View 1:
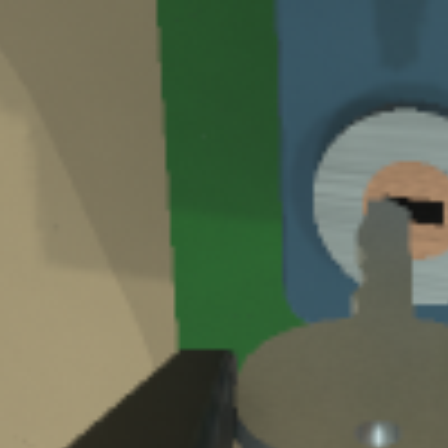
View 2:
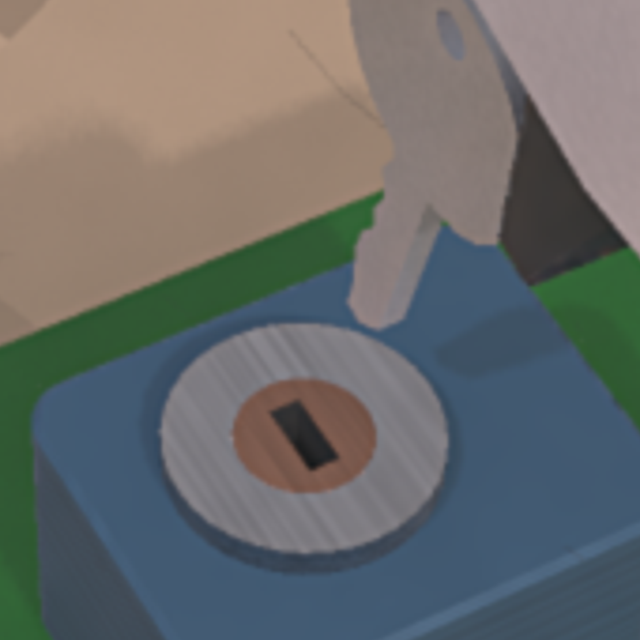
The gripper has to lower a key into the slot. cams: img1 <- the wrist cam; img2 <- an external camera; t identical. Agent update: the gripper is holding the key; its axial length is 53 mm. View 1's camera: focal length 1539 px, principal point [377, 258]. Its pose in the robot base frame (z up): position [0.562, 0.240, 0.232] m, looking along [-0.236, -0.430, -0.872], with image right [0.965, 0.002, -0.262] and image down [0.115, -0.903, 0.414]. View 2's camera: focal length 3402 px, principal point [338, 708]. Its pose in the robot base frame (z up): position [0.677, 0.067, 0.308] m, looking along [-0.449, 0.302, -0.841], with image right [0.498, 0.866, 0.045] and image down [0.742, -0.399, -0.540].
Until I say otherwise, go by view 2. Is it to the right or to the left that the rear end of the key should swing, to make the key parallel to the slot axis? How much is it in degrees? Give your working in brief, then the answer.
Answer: Leading end at [365, 306]
30 mm back along its center line: [427, 141]
If it were straight, that would be at [385, 62]
The difference has a component of 47.1 px to the right
At about 12.79 px/mm, that's 47.1 / 12.79 = 3.7 mm
Its rear end leans asin(3.7 / 30) = 7° that way, so its leading end points to the left
=> 7° left
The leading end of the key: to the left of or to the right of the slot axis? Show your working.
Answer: Leading end at [365, 306], slot at [304, 435]
Gap along the axis ≈ 13.7 mm
Pushed straight in, it lands at [357, 404]
Its miss has a component of 50.8 px to the right
Scale that way ≈ 11.22 px/mm
Offset = 50.8 / 11.22 = 4.5 mm
=> right
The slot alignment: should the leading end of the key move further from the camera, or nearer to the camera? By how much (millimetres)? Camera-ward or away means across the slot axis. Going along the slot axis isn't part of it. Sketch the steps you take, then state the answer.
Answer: View 2: leading end at [365, 306], slot at [304, 435]
View 1: leading end at [377, 208], slot at [413, 210]
Let g be the gap along the axis, d the offset away from view 2's camera, and s the offset to the right in view 2
s ≈ 4.5 mm
In view 2 it looks 11.4 mm out along the axis: 0.61 g + 0.8 d - 0.01 s = 11.4
In view 1 it looks -3.5 mm across the axis (right is positive): -1.0 d + 0.08 s = -3.5
Solving: g = 13.7 mm, d = 3.9 mm
=> 3.9 mm nearer
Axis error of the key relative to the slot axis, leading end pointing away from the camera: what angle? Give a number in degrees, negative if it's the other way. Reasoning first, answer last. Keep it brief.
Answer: Leading end at [365, 306]
30 mm back along its center line: [427, 141]
If it were straight, that would be at [385, 62]
The difference has a component of 66.5 px nearer to the camera
At about 9.51 px/mm, that's 66.5 / 9.51 = 7.0 mm
Its rear end leans asin(7.0 / 30) = 13° that way, so its leading end points further from the camera
=> 13
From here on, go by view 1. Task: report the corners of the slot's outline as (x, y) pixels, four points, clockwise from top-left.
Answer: [383, 195], [444, 201], [444, 225], [383, 219]
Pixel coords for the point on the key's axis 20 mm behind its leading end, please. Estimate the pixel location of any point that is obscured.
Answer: [377, 293]
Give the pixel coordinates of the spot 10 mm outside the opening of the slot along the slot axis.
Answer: [392, 244]
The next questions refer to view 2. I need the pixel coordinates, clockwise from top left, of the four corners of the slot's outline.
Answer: [268, 412], [298, 399], [341, 458], [310, 472]
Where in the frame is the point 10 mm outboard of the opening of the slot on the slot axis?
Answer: [308, 365]
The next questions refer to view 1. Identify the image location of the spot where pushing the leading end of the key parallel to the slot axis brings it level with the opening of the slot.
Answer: [408, 164]
